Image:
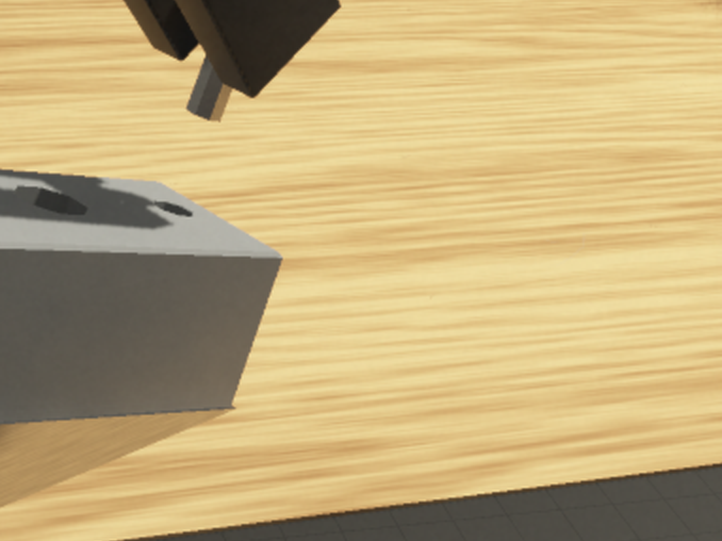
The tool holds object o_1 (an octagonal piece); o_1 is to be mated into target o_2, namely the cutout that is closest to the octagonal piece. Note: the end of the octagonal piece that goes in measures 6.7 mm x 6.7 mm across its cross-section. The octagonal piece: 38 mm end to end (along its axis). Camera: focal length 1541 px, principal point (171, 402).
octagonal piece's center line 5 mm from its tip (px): (212, 88)
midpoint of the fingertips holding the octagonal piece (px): (244, 26)
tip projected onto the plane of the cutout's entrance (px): (173, 208)
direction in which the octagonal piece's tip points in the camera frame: [-0.34, 0.85, 0.40]
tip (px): (203, 113)
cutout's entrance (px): (173, 208)

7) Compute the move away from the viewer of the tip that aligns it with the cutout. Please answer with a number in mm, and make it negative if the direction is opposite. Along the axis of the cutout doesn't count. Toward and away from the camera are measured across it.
0
